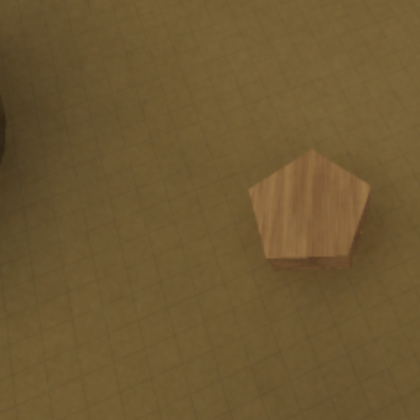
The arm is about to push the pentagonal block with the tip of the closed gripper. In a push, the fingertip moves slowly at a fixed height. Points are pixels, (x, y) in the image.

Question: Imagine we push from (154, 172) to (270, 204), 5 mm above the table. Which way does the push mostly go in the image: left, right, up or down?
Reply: right

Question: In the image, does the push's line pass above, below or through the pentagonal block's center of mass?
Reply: Through it

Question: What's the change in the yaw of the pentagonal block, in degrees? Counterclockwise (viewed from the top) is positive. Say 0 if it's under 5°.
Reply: 0
